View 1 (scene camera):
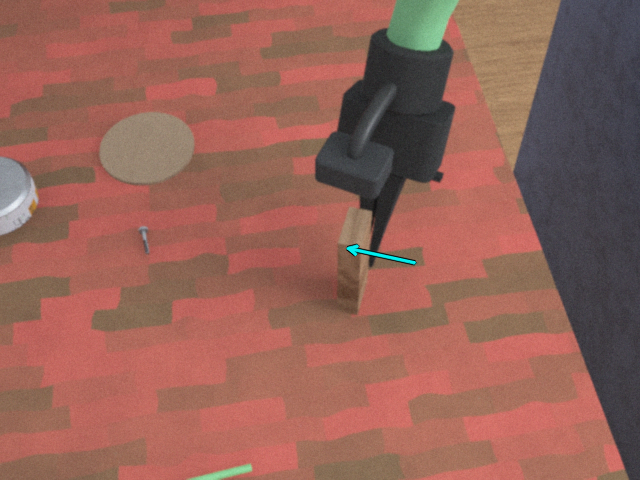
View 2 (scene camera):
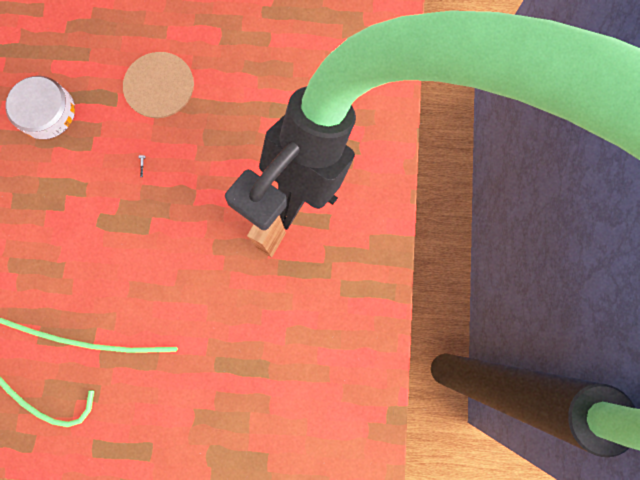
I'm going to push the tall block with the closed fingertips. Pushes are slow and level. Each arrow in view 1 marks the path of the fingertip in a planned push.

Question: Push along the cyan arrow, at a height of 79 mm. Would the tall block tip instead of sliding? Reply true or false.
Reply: true
